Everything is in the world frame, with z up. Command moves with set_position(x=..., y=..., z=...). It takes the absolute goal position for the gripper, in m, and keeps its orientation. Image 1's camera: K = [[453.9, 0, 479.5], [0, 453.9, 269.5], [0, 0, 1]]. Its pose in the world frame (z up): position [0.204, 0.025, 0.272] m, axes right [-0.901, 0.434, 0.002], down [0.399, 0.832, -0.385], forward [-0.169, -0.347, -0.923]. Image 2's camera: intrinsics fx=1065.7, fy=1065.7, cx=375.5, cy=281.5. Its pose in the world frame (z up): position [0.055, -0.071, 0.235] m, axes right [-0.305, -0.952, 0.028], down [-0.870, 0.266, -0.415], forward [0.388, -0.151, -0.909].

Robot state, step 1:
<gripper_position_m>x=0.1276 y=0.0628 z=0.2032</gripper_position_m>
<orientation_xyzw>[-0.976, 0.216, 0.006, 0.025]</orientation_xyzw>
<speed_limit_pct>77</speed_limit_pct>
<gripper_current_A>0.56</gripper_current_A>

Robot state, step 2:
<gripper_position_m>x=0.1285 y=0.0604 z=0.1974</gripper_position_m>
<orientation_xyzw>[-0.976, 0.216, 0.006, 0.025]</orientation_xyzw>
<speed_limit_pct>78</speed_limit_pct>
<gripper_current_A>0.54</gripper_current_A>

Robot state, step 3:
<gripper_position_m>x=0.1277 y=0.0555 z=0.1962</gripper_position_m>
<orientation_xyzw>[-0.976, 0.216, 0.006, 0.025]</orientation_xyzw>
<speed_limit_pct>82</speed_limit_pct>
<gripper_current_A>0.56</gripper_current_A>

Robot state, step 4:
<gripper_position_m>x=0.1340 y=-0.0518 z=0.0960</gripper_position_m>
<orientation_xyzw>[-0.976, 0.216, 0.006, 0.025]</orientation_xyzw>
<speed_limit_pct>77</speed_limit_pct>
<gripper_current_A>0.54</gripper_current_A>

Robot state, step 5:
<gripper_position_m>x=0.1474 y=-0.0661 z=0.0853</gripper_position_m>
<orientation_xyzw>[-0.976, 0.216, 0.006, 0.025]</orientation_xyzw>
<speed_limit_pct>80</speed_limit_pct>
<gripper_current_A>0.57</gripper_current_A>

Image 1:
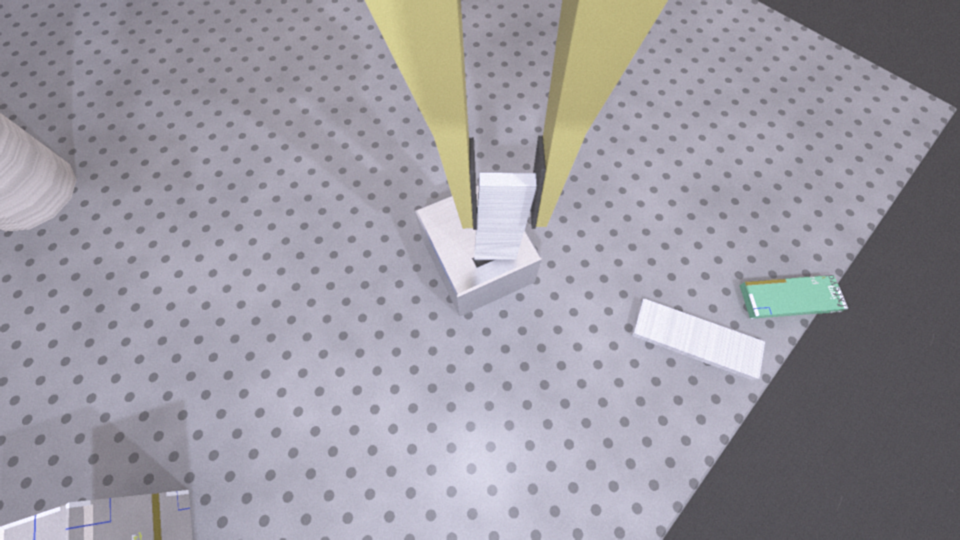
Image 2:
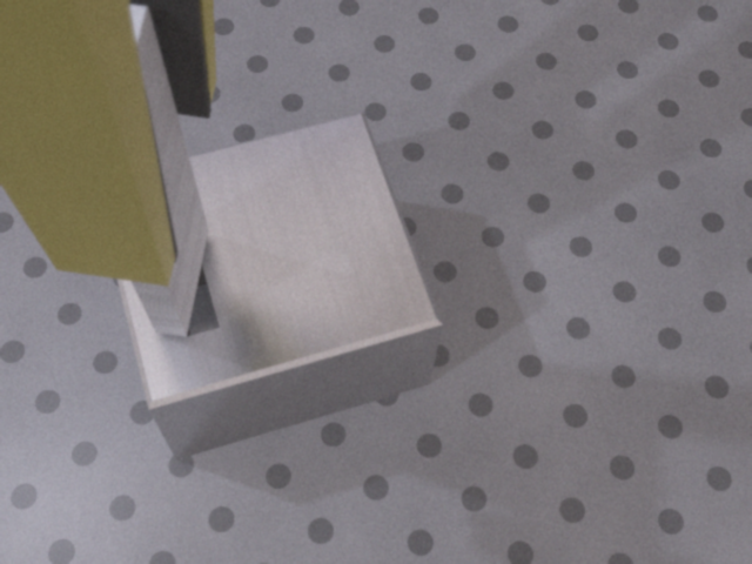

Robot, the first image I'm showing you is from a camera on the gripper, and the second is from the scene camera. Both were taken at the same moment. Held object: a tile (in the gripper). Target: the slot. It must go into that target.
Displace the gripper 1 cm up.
set_position(x=0.1474, y=-0.0661, z=0.0953)
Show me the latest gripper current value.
0.57 A
